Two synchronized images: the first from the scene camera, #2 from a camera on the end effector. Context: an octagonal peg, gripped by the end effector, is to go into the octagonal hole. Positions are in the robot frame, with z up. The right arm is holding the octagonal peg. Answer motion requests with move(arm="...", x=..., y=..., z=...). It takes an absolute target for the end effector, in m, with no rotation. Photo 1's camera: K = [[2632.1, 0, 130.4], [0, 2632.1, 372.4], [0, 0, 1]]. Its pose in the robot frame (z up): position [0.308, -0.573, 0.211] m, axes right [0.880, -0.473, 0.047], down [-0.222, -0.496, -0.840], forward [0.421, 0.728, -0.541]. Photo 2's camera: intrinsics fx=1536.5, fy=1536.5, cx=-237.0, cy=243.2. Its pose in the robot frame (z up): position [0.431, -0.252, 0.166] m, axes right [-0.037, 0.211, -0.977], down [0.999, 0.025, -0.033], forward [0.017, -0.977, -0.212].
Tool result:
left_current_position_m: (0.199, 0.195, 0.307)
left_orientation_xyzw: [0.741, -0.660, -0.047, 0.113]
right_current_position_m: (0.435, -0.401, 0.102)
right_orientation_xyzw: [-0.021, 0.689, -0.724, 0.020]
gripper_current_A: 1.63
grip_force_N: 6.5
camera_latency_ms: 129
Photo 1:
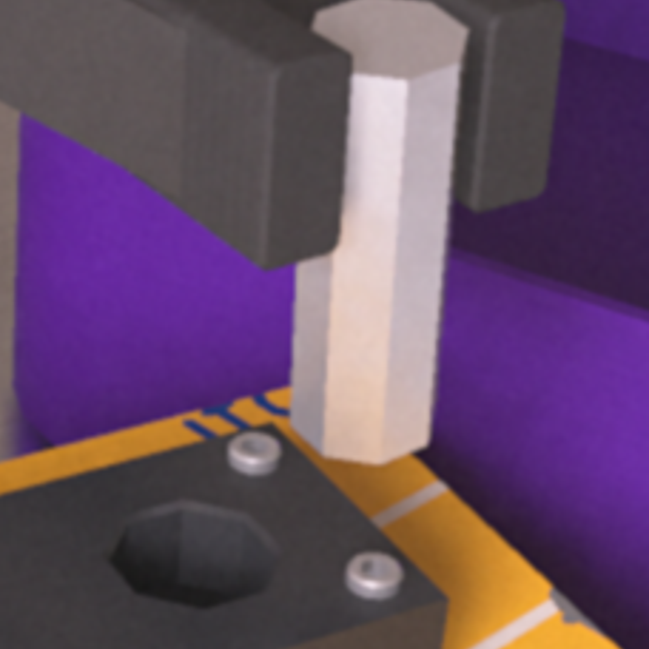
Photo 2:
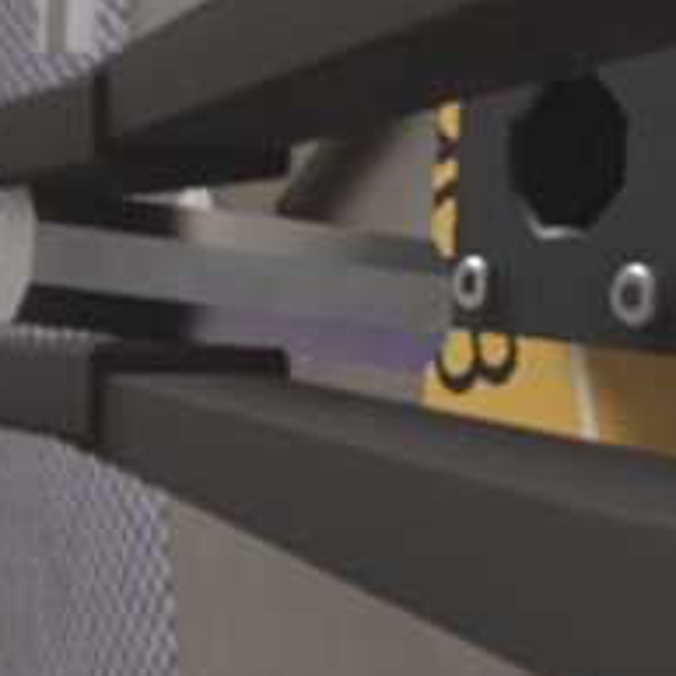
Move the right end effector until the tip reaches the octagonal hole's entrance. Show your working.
Now at (0.435, -0.401, 0.102)
Move by (-0.017, 0.004, -0.014)
x: 0.435 - 0.017 = 0.418
y: -0.401 + 0.004 = -0.397
z: 0.102 - 0.014 = 0.088
Final answer: move(arm="right", x=0.418, y=-0.397, z=0.088)
